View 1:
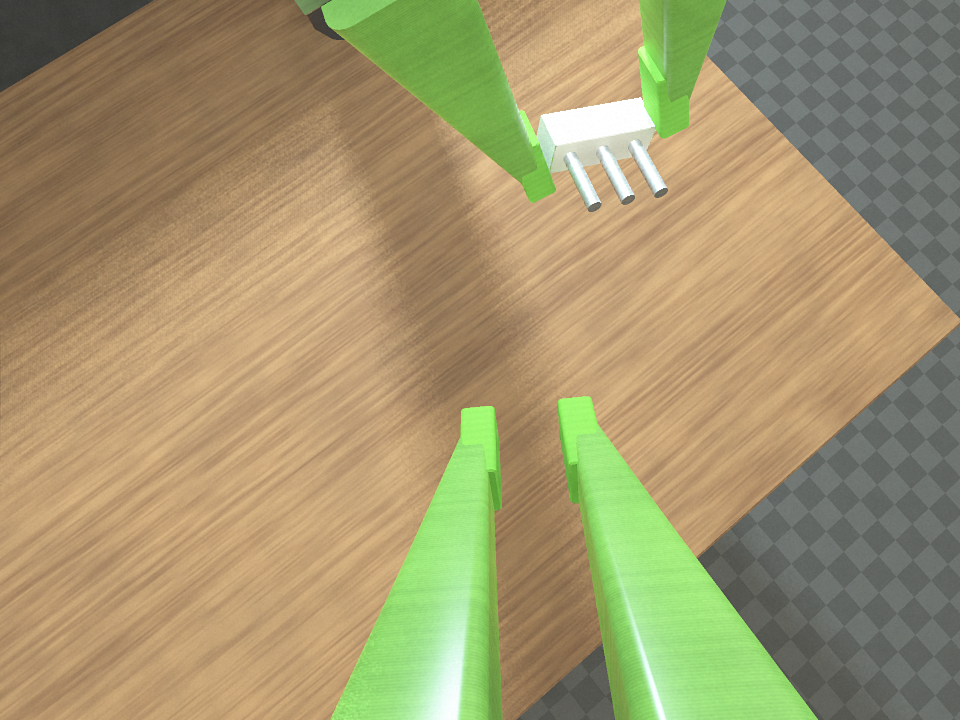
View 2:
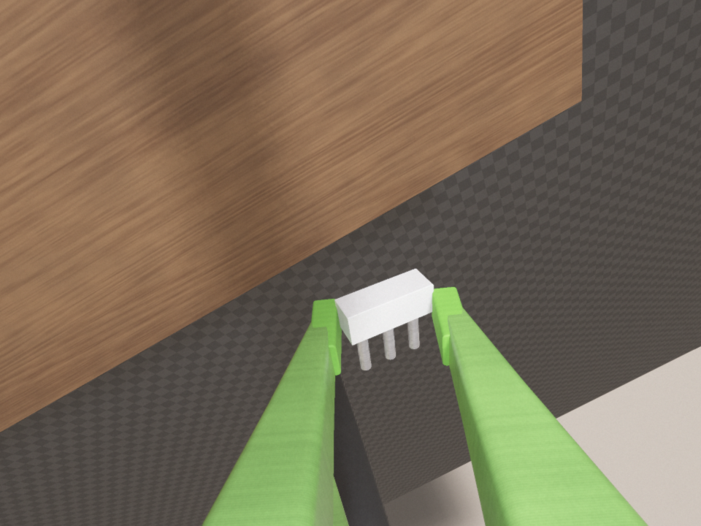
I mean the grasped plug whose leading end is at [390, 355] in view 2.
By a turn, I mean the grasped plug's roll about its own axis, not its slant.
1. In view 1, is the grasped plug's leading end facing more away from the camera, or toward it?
toward

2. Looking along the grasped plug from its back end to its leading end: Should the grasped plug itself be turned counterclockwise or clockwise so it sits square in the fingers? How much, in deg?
clockwise, 24.0°

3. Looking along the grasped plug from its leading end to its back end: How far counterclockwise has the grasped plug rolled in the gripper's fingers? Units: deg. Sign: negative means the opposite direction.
-24.0
